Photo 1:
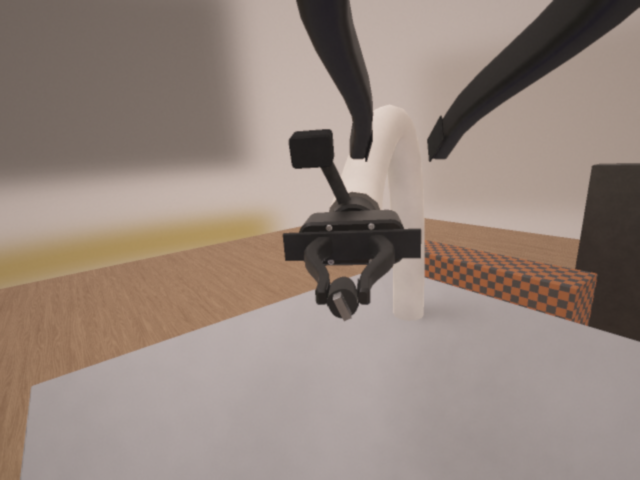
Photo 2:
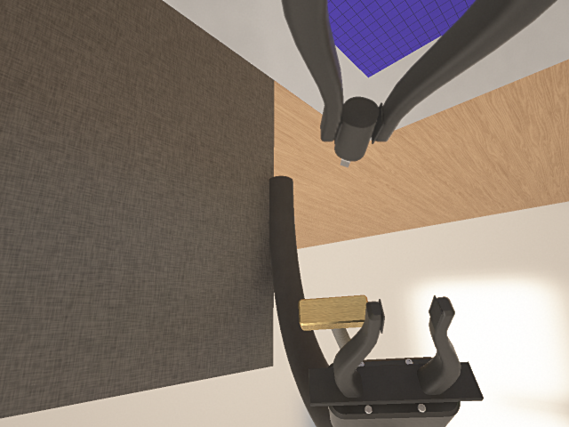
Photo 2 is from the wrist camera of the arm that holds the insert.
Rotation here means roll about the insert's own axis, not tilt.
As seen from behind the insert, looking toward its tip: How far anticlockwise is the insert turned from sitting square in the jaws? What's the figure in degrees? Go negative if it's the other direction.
-23
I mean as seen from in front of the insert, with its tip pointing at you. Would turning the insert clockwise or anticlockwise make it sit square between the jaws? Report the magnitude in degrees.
23 deg clockwise
